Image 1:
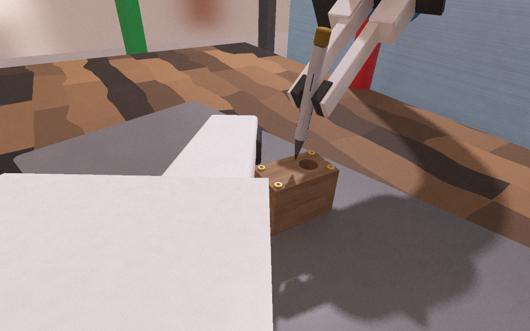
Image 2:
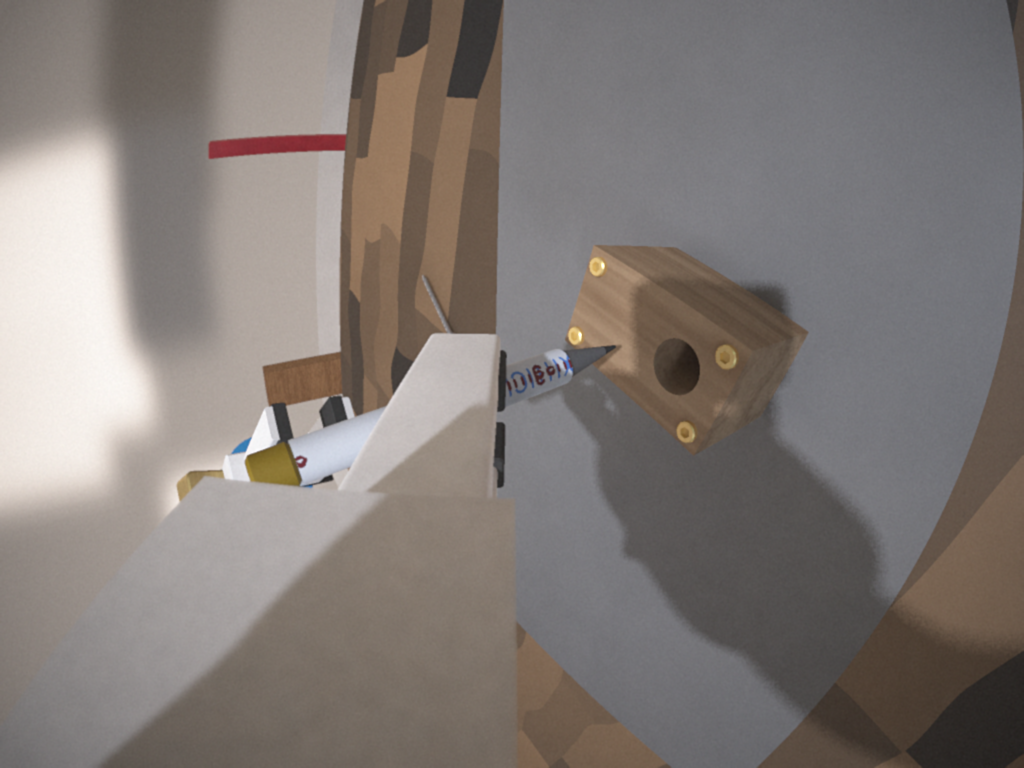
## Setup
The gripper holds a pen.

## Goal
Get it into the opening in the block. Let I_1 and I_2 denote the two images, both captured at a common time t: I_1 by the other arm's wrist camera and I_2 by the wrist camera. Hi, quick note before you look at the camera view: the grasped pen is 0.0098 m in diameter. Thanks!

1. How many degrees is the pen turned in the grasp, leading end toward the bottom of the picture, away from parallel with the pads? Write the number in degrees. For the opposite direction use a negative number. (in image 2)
-6
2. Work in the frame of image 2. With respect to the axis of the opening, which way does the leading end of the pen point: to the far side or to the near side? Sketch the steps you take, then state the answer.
Leading end at (614, 346)
50 mm back along its center line: (471, 398)
If it were straight, that would be at (469, 377)
The difference has a component of 4.0 px to the far side
At about 1.97 px/mm, that's 4.0 / 1.97 = 2.0 mm
Its tail end leans asin(2.0 / 50) = 2° that way, so its leading end points to the near side
Final answer: Near side
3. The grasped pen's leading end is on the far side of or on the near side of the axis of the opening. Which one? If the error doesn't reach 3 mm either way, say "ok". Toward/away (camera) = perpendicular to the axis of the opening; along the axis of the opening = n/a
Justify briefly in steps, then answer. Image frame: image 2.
Image 2: leading end at (614, 346), opening at (676, 366)
Image 1: leading end at (295, 159), opening at (308, 164)
Let g be the gap along the axis, d the offset away from image 2's camera, and s the offset downward in image 2
s ≈ -10.2 mm
In image 2 it looks 16.0 mm out along the axis: 0.6 g + 0.8 d + 0.05 s = 16.0
In image 1 it looks 2.7 mm out along the axis: 0.84 g - 0.54 d - 0.04 s = 2.7
Solving: g = 10.8 mm, d = 12.5 mm
Final answer: Far side
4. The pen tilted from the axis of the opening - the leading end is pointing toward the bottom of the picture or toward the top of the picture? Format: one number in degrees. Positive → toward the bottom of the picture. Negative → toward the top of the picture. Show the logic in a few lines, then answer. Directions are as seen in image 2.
Leading end at (614, 346)
50 mm back along its center line: (471, 398)
If it were straight, that would be at (469, 377)
The difference has a component of 21.3 px toward the bottom of the picture
At about 4.22 px/mm, that's 21.3 / 4.22 = 5.0 mm
Its tail end leans asin(5.0 / 50) = 6° that way, so its leading end points toward the top of the picture
Final answer: -6
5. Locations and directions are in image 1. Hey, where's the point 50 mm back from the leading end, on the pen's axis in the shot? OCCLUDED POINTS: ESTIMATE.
(307, 105)
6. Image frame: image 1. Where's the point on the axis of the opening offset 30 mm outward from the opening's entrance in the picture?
(312, 134)
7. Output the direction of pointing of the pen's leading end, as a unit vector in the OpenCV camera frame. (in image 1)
[-0.11, 0.79, 0.60]
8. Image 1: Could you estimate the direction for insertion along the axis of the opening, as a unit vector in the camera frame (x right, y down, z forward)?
[-0.03, 0.83, 0.55]
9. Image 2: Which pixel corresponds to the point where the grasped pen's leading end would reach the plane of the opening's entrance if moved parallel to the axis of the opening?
(637, 341)
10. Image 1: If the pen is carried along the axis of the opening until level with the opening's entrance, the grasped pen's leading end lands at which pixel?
(294, 170)
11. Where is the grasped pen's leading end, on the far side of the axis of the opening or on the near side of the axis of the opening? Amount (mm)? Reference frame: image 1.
Near side, 11.4 mm
